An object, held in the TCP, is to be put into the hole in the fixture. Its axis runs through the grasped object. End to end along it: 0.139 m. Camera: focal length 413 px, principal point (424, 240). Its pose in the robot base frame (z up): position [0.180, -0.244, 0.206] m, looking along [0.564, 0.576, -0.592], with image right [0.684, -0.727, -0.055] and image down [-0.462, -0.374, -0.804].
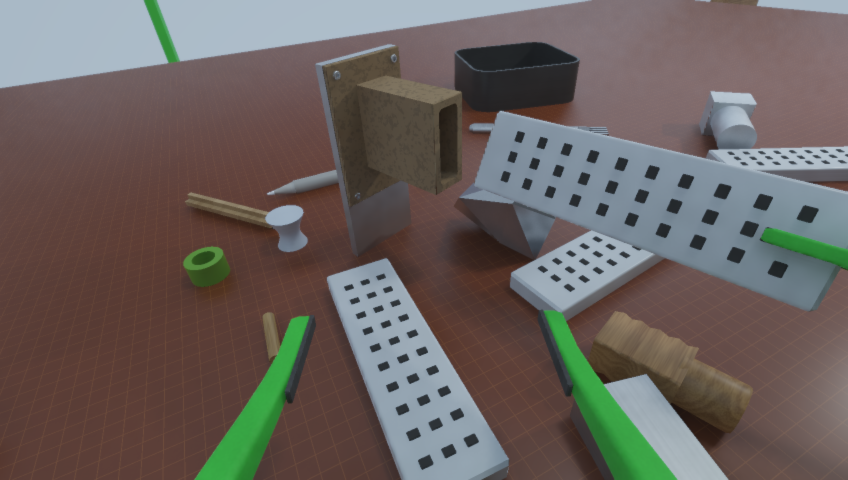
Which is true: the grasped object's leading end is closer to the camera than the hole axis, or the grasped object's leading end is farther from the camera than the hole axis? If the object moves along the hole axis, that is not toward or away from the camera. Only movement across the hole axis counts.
farther

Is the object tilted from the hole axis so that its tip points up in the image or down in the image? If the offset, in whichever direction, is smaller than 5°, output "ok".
ok

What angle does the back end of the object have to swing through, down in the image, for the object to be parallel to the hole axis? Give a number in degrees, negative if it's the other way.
0

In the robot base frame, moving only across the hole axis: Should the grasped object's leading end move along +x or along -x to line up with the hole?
-x

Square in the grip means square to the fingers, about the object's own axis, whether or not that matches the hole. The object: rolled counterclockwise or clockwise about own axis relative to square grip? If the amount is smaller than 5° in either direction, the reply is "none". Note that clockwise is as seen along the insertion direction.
none

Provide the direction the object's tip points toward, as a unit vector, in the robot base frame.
[0.00, 1.00, 0.00]

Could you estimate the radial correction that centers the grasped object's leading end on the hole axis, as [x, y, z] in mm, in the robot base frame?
[-14.2, 0.0, 3.7]

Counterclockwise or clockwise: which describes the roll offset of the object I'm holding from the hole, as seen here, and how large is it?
Clockwise, 30°.

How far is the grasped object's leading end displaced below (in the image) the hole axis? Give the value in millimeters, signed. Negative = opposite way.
-3.8

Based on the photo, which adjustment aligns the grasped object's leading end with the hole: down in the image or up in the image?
down

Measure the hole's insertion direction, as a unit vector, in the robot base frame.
[0.00, 1.00, 0.00]

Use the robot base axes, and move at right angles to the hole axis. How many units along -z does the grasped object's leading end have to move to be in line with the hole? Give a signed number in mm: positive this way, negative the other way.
-3.7

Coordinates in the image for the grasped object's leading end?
(489, 150)

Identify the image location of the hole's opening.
(448, 145)

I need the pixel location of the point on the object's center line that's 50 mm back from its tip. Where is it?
(582, 178)

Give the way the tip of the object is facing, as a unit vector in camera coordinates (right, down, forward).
[-0.73, -0.37, 0.58]

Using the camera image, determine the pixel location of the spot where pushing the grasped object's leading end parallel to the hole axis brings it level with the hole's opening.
(466, 143)
